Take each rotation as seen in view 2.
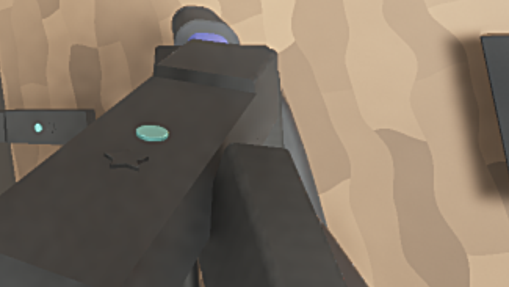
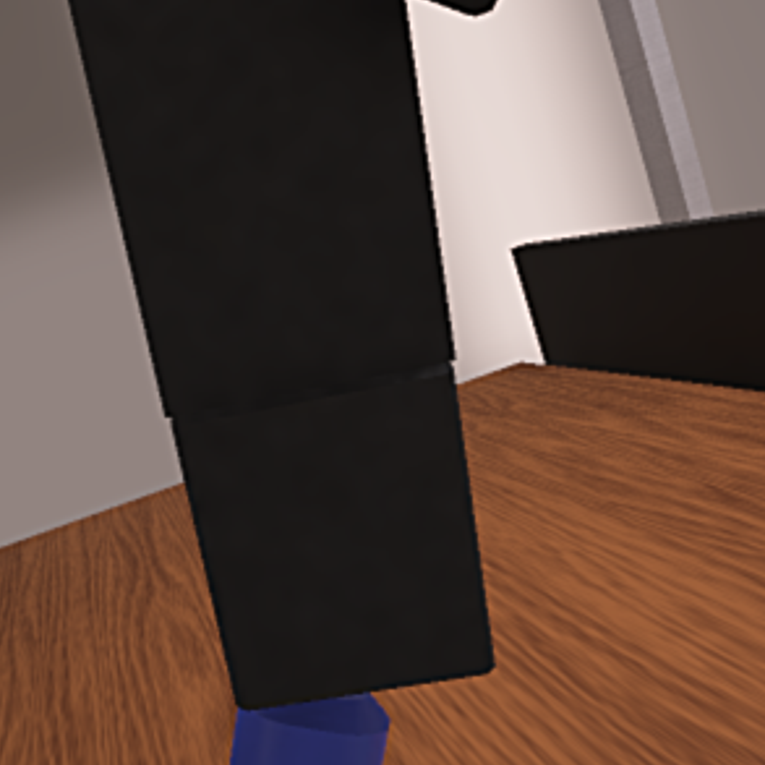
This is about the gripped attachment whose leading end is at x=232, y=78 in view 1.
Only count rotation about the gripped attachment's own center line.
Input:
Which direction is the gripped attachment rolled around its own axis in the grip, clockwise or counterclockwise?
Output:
counterclockwise

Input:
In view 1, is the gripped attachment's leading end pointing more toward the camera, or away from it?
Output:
away
